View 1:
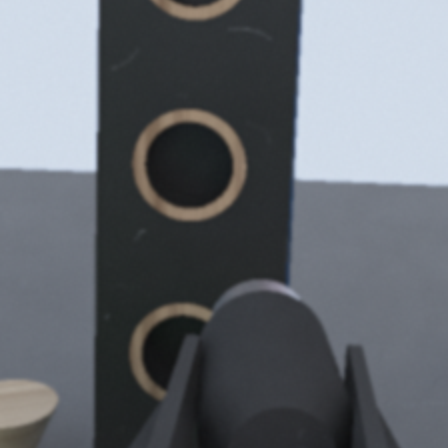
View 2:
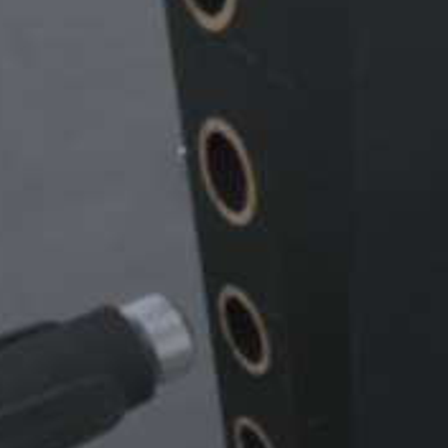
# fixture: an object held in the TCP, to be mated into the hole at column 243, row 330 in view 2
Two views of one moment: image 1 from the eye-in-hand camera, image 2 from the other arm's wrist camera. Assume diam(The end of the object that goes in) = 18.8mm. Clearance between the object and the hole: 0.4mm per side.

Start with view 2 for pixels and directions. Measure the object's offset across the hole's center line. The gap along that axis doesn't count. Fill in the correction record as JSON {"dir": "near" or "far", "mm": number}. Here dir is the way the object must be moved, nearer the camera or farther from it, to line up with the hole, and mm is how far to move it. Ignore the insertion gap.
{"dir": "far", "mm": 25.0}
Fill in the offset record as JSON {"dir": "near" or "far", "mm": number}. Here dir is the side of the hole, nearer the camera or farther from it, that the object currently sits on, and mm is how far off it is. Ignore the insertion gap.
{"dir": "near", "mm": 25.0}
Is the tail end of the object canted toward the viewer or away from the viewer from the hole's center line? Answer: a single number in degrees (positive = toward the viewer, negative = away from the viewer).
5
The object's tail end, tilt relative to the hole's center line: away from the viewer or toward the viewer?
toward
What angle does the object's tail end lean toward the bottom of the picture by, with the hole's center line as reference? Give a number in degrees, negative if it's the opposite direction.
3
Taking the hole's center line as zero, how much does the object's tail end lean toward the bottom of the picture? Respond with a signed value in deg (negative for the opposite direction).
3
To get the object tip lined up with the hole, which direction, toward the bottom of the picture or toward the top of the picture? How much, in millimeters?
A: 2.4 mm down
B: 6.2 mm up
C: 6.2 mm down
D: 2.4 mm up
C
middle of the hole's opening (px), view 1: (183, 355)
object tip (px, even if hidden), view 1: (258, 322)
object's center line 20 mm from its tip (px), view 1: (266, 367)
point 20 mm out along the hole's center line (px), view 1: (171, 398)
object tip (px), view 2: (179, 329)
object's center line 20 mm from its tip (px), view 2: (102, 364)
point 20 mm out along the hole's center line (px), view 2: (177, 358)
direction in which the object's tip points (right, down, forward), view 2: [0.77, -0.43, 0.47]
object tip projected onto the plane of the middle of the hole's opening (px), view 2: (273, 291)
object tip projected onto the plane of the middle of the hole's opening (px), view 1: (262, 276)
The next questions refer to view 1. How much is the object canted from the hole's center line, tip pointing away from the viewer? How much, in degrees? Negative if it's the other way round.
2
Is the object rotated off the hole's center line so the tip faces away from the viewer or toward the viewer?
away
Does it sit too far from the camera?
No.
